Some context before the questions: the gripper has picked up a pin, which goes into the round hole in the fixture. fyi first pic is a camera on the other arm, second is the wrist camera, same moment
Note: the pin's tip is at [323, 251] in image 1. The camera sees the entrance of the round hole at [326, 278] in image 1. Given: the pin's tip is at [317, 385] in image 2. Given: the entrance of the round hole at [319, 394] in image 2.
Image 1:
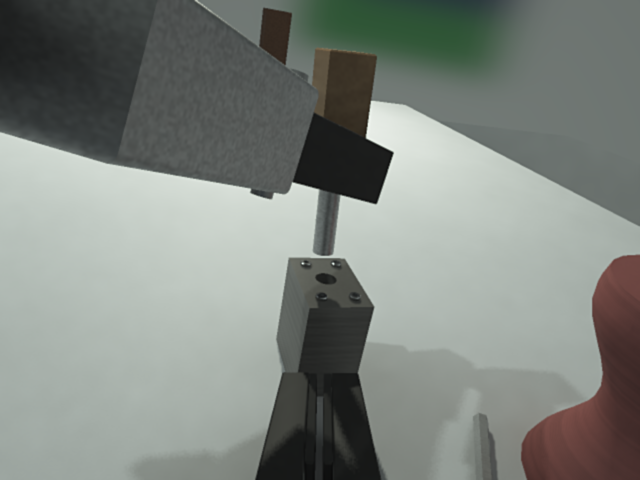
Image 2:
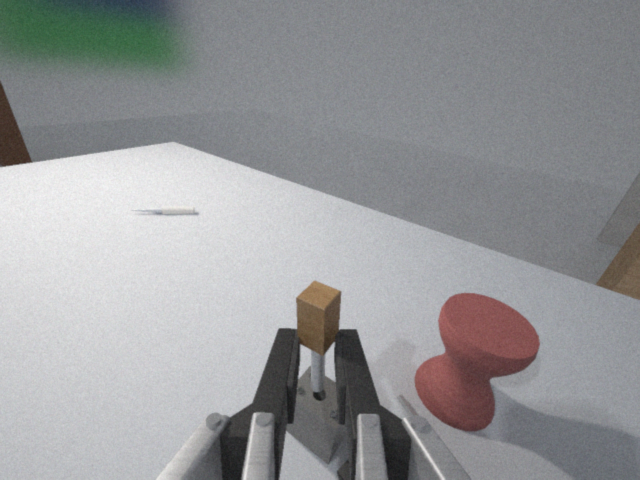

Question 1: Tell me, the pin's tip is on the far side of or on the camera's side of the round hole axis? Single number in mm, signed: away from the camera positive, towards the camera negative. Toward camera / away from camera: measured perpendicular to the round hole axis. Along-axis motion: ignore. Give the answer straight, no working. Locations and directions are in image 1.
-0.5
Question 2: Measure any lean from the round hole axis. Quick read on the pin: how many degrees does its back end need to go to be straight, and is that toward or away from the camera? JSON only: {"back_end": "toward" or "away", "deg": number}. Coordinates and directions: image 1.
{"back_end": "toward", "deg": 2.7}
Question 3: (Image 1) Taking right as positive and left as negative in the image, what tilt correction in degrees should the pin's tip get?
-3.9°
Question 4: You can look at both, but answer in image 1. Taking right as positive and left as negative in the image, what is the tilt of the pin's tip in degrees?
3.9°
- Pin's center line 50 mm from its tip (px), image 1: [339, 107]
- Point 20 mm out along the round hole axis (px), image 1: [335, 229]
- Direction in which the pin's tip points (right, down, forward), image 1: [-0.10, 0.92, 0.37]
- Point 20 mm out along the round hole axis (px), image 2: [323, 372]
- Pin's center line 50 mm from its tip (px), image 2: [318, 320]
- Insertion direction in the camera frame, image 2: [-0.10, 0.86, 0.51]
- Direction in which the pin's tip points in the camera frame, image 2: [-0.01, 0.86, 0.51]
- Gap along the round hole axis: 10.9 mm
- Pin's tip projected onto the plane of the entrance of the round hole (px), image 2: [316, 397]
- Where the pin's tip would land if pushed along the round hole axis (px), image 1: [318, 278]
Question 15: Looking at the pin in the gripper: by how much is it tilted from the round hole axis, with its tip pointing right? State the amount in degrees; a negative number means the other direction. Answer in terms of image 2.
+4.7
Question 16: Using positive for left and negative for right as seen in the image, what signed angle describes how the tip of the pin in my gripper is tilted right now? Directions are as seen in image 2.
-4.7°
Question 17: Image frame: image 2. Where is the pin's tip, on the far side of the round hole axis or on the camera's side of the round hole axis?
Camera's side
